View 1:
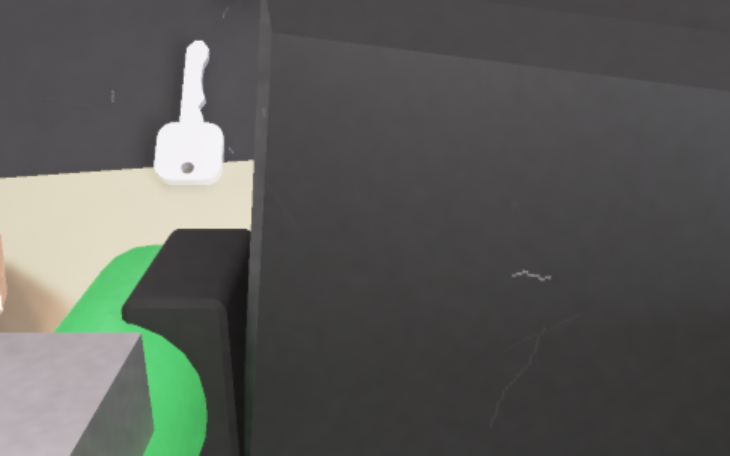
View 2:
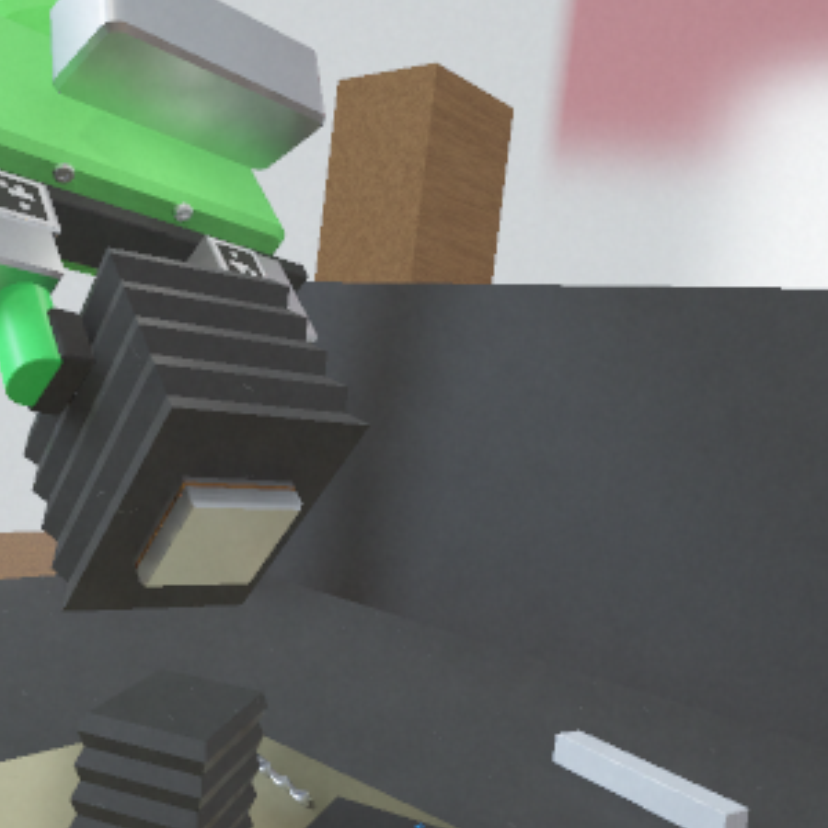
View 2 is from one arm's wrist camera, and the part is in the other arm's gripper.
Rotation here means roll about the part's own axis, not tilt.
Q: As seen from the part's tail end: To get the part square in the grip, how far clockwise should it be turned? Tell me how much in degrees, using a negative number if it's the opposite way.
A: -6.8

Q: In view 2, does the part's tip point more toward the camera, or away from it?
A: toward

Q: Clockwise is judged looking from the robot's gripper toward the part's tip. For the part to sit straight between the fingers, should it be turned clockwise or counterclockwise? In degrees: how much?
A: 6.8° counterclockwise
